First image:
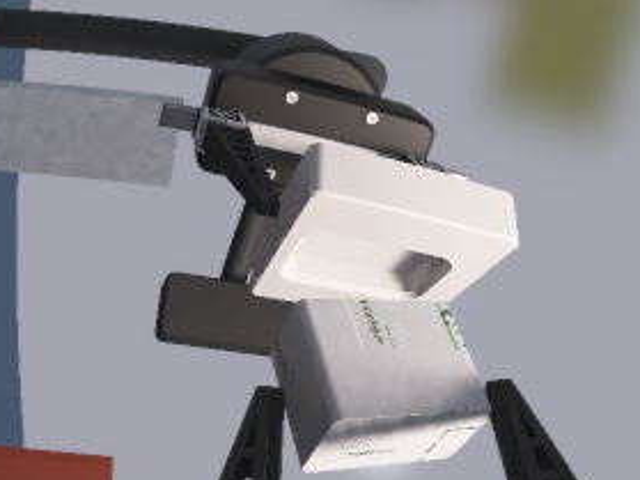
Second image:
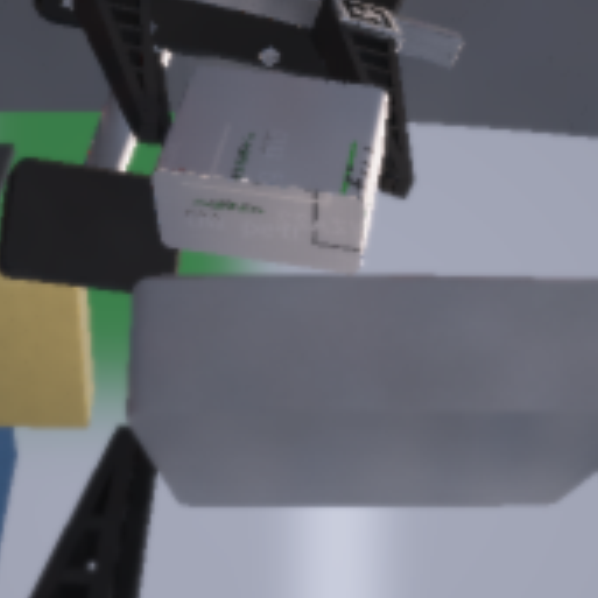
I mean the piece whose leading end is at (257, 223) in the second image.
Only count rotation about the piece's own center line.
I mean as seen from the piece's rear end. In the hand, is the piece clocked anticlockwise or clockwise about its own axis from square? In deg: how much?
22 degrees clockwise
